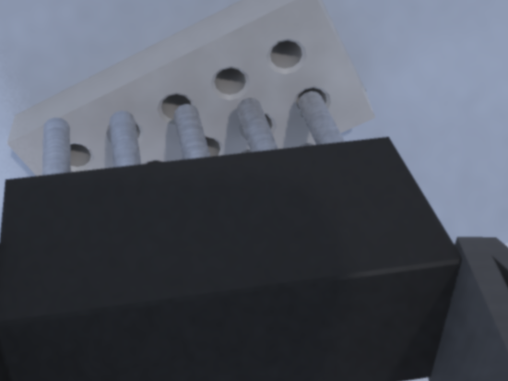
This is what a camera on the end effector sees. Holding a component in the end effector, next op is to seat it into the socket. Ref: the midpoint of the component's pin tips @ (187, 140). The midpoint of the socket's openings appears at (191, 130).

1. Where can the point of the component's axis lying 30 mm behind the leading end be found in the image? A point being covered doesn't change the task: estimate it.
(228, 316)

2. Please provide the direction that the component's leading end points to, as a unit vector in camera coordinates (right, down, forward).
[-0.17, -0.61, 0.77]

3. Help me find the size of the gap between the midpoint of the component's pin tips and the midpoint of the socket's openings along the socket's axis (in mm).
4.5 mm

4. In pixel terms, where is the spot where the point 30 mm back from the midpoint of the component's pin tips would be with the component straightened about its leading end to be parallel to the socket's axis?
(191, 324)

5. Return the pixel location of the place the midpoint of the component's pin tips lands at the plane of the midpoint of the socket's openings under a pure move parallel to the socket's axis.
(187, 120)

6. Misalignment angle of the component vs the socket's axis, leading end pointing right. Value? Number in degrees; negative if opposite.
-7

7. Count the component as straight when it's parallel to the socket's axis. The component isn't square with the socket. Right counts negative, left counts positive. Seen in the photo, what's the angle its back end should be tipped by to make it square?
7°

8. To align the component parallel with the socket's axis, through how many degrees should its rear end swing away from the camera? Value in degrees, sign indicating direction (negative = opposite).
1

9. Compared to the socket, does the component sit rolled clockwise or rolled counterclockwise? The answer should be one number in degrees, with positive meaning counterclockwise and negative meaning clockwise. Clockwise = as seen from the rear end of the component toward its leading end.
-27

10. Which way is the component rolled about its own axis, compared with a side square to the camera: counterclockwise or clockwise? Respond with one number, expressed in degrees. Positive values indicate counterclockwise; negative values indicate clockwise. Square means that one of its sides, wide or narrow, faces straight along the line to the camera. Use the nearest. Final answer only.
-9

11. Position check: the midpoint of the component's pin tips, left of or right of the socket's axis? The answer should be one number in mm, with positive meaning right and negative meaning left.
-0.6

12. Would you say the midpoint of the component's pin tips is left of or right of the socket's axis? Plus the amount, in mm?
Left, 0.6 mm

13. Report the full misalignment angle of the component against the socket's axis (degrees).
7°
